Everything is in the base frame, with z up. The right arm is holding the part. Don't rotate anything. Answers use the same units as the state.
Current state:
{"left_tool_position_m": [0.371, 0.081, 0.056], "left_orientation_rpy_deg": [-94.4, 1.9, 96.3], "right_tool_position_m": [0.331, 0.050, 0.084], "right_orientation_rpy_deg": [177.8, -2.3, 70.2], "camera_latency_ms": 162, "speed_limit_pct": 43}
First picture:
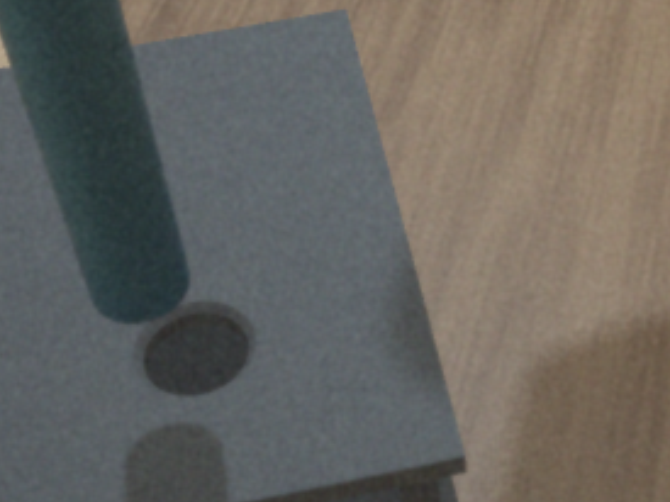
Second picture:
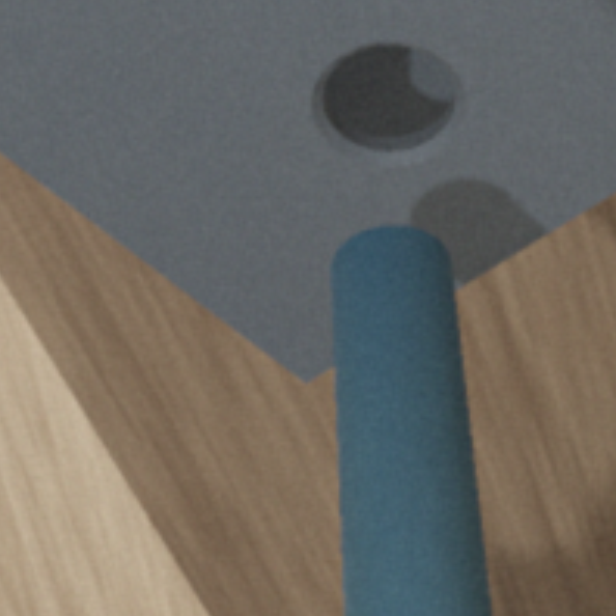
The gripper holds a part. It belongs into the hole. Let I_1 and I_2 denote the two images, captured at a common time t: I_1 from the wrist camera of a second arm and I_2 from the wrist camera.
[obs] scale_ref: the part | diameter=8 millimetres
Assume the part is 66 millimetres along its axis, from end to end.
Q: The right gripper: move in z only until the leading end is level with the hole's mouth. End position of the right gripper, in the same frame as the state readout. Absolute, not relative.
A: [0.331, 0.050, 0.072]
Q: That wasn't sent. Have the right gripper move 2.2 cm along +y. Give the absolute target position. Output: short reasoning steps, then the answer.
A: Now at [0.331, 0.050, 0.084]
Move by [0.000, 0.022, 0.000]
x: 0.331 + 0.000 = 0.331
y: 0.050 + 0.022 = 0.072
z: 0.084 + 0.000 = 0.084
Answer: [0.331, 0.072, 0.084]
